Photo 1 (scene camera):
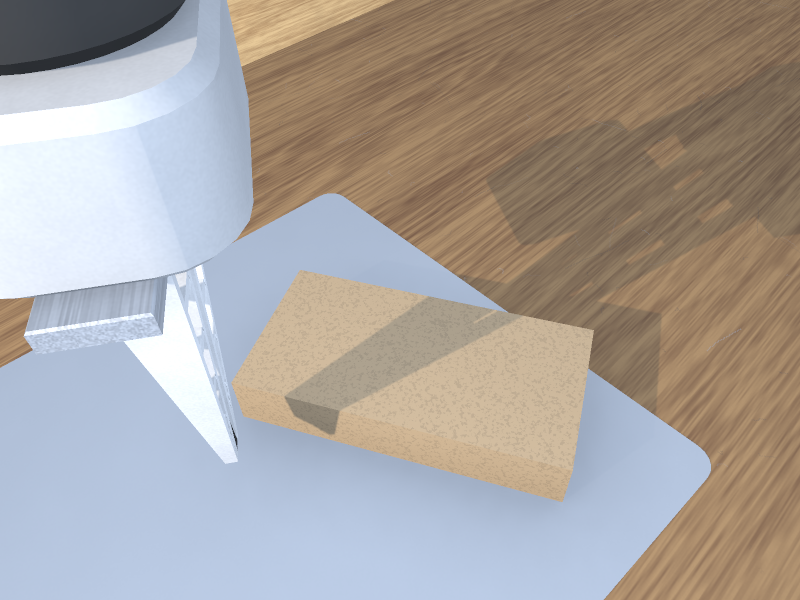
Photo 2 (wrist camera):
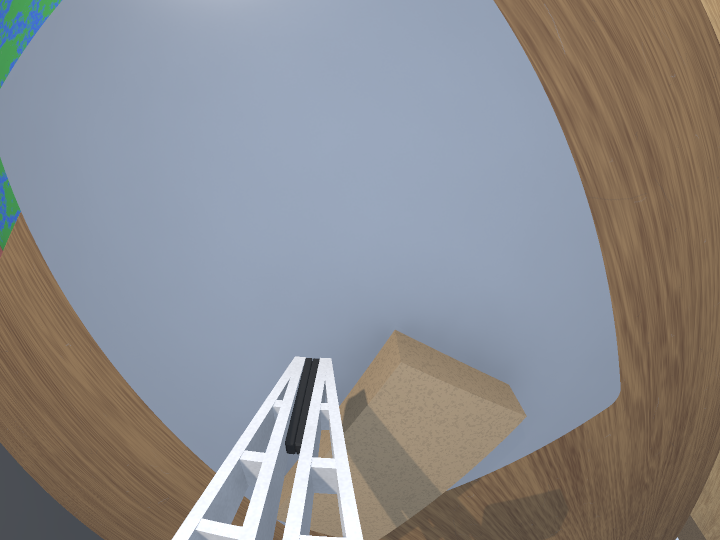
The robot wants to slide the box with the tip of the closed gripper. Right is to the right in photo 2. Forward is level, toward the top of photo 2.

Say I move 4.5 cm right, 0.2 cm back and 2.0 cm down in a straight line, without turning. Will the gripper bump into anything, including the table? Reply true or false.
true
